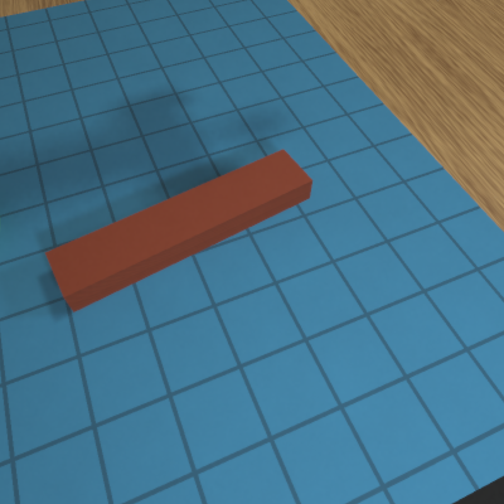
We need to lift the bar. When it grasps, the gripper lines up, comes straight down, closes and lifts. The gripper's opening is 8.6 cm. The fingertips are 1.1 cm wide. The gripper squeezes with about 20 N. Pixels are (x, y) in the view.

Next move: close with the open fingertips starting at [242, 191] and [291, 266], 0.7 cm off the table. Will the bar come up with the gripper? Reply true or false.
false
